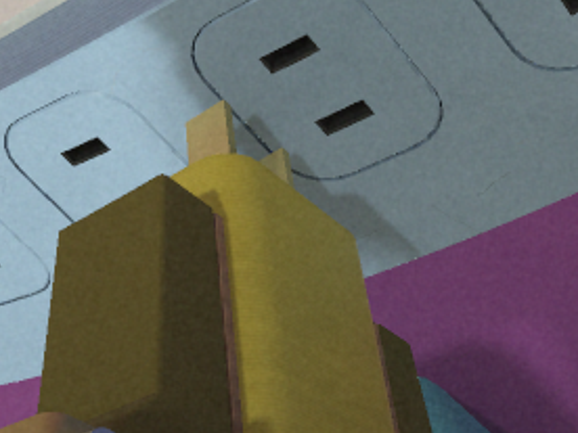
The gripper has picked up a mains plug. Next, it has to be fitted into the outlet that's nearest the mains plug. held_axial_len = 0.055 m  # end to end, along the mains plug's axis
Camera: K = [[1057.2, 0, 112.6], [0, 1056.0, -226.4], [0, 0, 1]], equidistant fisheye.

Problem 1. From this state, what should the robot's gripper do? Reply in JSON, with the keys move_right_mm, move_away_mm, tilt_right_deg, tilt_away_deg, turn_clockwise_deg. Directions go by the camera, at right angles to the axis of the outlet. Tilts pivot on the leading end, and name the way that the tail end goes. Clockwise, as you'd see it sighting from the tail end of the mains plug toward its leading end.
{"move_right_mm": 8.7, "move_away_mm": -7.6, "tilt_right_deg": -16, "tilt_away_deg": -1, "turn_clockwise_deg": 0}

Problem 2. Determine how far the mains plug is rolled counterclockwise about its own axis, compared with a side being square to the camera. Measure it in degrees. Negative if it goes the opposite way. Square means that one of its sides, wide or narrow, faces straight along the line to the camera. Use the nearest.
33

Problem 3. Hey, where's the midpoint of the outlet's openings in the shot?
(317, 86)

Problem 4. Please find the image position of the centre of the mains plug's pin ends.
(237, 136)

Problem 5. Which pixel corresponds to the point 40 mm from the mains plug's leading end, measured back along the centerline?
(268, 395)

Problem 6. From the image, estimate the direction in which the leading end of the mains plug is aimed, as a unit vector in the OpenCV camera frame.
[0.00, -0.45, 0.89]

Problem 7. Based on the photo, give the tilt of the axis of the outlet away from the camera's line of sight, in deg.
40°

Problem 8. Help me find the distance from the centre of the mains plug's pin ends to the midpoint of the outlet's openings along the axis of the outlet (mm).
4.6 mm

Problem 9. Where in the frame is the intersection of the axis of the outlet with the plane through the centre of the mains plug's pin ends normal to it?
(313, 109)

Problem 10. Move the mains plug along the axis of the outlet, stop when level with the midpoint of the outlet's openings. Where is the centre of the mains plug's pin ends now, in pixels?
(244, 113)

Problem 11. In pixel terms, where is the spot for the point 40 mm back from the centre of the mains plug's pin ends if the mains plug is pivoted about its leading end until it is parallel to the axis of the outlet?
(163, 378)
